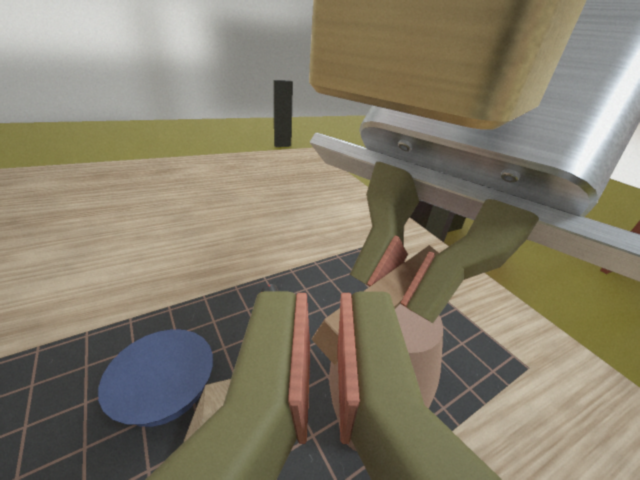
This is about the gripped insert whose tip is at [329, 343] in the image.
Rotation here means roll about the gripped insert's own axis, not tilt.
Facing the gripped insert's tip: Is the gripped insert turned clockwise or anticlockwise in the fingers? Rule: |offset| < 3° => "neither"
clockwise
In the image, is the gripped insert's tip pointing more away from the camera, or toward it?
toward
